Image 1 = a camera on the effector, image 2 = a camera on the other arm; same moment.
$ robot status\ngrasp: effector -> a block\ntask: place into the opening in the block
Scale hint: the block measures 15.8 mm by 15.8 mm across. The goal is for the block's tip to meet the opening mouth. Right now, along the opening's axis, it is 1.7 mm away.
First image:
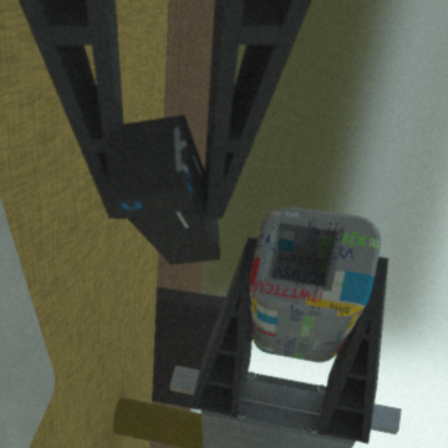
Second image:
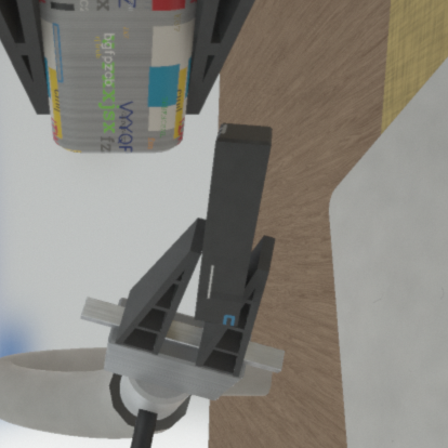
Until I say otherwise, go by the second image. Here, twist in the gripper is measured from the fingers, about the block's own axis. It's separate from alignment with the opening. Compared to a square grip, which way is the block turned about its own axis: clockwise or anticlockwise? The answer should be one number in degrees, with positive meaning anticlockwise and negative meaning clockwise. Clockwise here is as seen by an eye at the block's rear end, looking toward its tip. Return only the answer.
3
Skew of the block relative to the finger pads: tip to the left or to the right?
Left
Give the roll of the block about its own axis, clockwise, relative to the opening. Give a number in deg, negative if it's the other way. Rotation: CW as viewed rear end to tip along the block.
-14
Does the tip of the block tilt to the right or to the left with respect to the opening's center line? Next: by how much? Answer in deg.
1° left
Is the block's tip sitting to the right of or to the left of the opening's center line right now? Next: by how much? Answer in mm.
33.8 mm right
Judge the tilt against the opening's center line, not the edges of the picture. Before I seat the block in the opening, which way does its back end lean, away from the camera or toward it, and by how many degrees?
Toward the camera, by 10 degrees.
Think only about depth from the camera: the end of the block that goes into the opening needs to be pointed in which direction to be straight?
Toward the camera
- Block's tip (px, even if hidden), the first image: x=194, y=237
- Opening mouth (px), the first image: x=303, y=252
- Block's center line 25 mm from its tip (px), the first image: x=181, y=215
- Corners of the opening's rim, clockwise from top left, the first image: x=280, y=220, x=338, y=228, x=326, y=285, x=268, y=275
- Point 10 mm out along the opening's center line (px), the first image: x=305, y=238
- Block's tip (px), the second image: x=245, y=131
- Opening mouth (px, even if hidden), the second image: x=131, y=124
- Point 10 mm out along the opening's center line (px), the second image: x=130, y=155
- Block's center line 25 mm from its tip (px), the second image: x=233, y=209
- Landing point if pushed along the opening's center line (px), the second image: x=246, y=126
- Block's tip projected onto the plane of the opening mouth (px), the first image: x=194, y=239
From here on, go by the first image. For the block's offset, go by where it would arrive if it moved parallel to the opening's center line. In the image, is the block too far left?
Yes
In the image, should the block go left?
No
